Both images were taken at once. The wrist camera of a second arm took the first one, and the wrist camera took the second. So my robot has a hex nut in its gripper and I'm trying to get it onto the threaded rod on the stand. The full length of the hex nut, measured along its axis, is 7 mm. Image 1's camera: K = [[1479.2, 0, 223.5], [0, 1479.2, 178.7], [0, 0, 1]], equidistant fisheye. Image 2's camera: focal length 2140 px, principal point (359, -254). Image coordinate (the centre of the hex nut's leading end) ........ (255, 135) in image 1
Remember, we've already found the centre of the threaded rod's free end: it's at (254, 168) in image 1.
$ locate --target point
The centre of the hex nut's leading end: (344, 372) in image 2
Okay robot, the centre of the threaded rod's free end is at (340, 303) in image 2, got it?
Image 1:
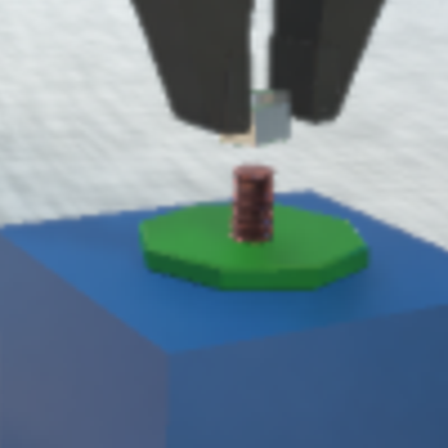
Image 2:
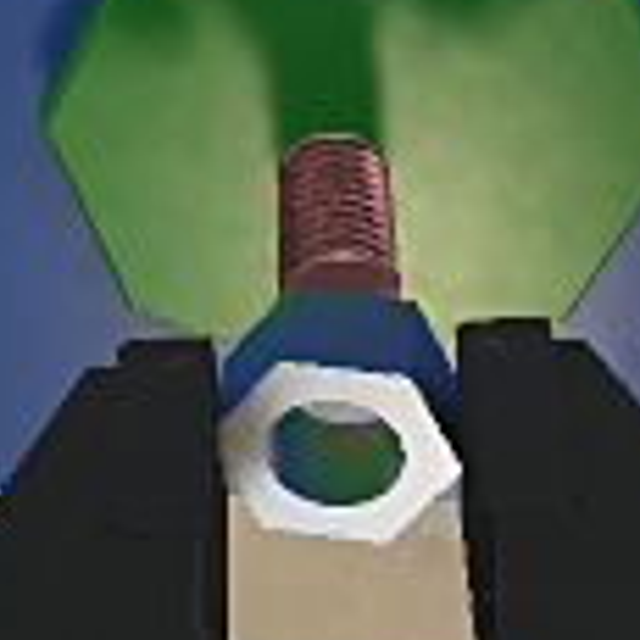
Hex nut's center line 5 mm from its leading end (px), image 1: (253, 109)
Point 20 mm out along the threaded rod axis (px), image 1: (258, 60)
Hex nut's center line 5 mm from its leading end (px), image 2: (337, 431)
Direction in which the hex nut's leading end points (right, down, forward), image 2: [0.08, -0.44, 0.90]
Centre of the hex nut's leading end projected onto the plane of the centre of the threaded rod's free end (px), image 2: (340, 303)
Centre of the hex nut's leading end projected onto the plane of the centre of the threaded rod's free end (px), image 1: (254, 168)
